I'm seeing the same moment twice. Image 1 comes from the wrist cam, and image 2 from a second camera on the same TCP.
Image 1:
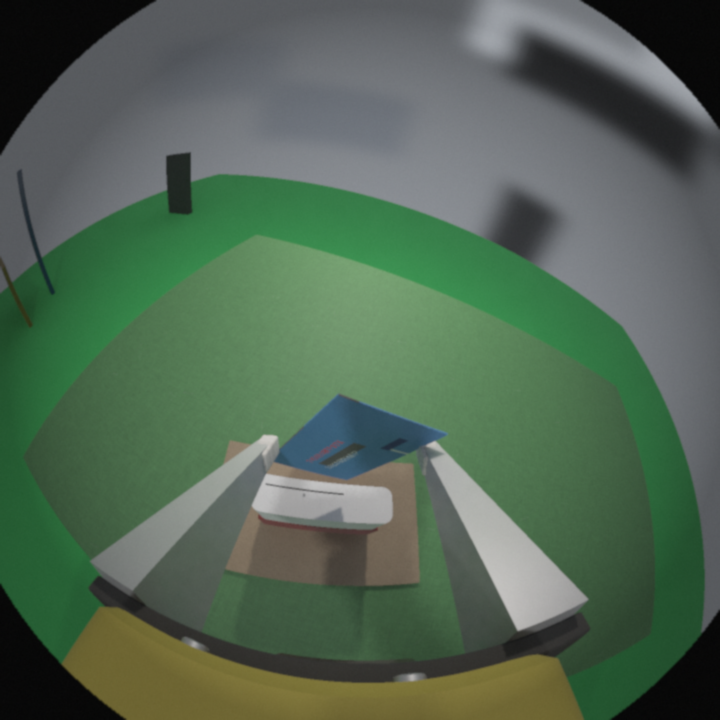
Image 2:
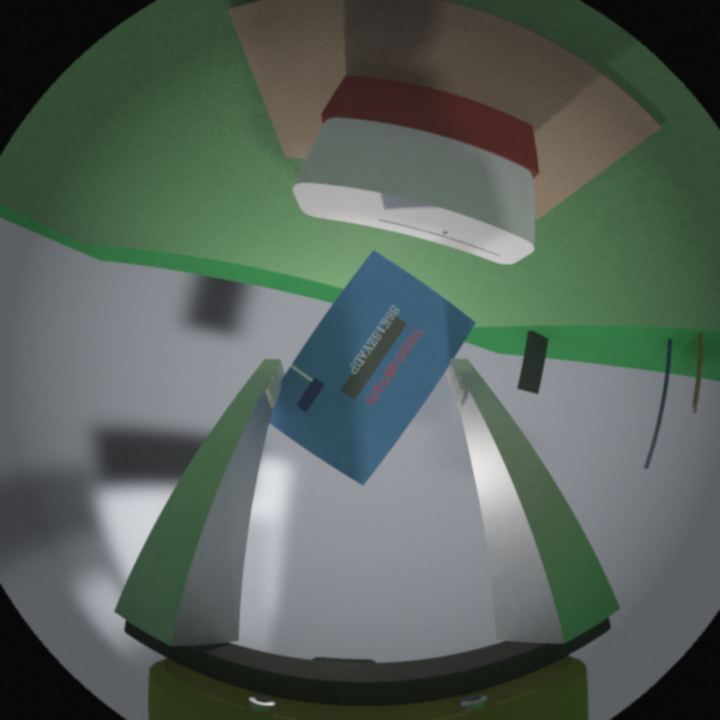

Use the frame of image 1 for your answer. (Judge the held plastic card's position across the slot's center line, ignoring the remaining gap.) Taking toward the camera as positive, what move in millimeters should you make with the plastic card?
7 mm
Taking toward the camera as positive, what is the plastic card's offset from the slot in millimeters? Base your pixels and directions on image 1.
-7 mm
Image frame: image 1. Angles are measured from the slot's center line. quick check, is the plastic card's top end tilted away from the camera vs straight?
no
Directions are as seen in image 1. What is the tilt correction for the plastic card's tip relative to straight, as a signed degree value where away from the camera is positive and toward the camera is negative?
-2°
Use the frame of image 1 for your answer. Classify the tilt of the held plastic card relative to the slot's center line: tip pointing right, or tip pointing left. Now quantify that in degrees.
left, 22°
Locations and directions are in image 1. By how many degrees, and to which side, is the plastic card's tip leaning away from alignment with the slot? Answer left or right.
22 degrees, left
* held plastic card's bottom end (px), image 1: [309, 471]
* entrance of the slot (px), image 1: [304, 490]
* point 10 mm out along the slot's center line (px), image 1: [304, 486]
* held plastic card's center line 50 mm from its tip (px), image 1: [351, 447]
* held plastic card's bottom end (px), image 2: [426, 285]
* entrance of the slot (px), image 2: [442, 236]
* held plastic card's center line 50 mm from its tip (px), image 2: [358, 383]
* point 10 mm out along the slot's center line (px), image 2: [439, 256]
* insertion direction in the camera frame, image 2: [0.22, -0.97, -0.04]
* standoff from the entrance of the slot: 21 mm
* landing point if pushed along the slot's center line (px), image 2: [434, 241]
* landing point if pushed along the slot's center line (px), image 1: [308, 480]
